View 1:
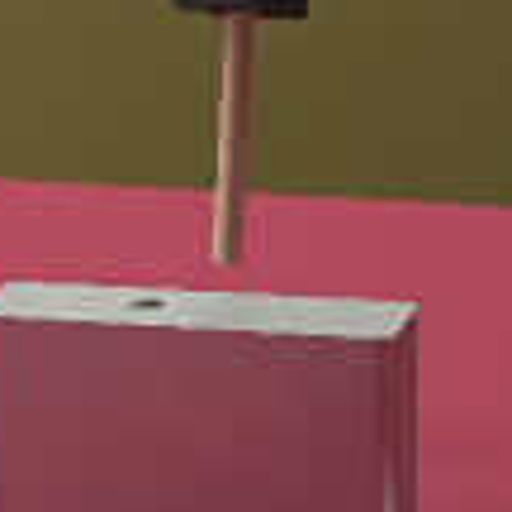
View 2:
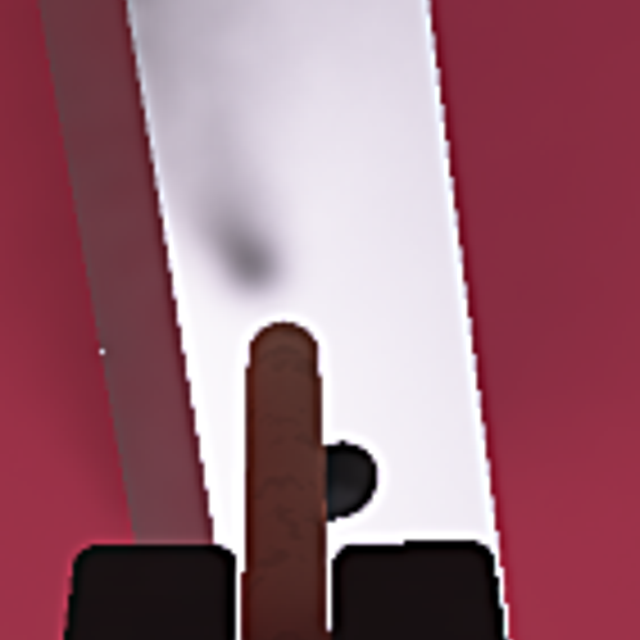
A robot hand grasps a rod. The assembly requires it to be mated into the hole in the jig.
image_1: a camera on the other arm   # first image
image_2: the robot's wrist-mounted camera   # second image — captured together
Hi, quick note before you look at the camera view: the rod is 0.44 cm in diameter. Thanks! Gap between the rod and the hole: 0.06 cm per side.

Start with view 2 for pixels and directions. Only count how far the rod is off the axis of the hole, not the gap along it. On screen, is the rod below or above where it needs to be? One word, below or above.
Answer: above

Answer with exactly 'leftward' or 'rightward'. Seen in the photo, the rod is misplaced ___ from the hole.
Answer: leftward

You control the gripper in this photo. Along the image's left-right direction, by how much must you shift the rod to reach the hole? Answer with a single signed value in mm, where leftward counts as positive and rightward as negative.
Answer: -5 mm

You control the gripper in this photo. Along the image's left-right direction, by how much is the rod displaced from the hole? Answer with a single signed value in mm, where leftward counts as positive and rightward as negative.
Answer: +5 mm

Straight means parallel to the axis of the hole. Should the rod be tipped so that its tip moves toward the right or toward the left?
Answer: Its tip should move toward the left.

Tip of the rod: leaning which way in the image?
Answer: Right
